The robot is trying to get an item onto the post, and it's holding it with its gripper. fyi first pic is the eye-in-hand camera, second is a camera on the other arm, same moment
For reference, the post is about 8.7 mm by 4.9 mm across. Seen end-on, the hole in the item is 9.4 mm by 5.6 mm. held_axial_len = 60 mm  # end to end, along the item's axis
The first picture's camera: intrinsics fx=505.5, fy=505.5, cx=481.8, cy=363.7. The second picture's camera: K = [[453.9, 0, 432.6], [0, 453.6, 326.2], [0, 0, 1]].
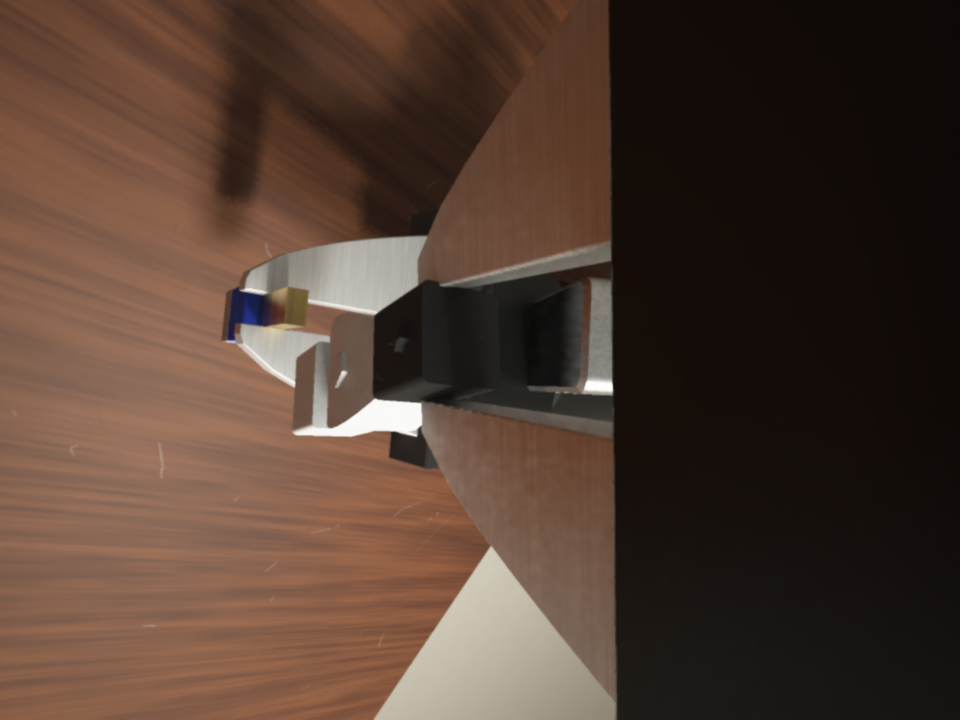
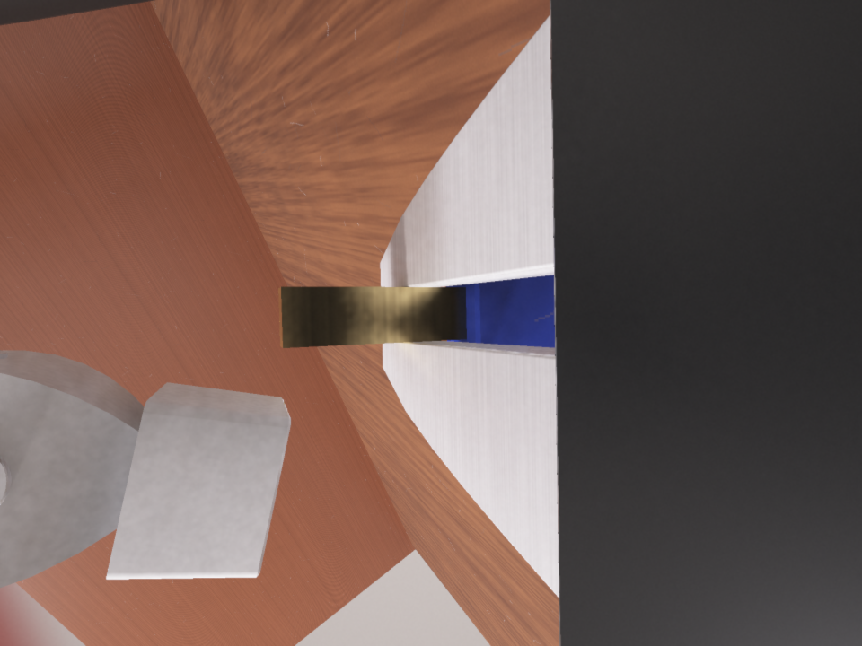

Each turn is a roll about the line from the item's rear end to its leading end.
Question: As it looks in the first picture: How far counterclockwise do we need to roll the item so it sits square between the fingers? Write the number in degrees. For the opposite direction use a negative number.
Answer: 9
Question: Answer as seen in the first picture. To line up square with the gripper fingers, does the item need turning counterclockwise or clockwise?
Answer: counterclockwise
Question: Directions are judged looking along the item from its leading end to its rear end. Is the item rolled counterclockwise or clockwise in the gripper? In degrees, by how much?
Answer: 9° counterclockwise
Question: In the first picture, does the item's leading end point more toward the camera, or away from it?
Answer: away
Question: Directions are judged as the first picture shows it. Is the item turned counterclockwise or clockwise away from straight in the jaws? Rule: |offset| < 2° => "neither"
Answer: clockwise
